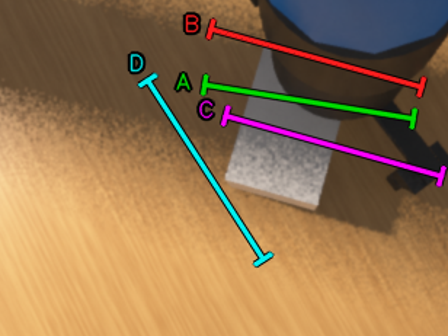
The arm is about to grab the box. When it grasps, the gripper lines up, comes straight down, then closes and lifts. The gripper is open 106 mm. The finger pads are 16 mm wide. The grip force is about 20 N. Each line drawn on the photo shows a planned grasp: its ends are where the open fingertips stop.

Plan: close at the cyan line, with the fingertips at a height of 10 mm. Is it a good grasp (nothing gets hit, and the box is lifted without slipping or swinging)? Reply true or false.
false
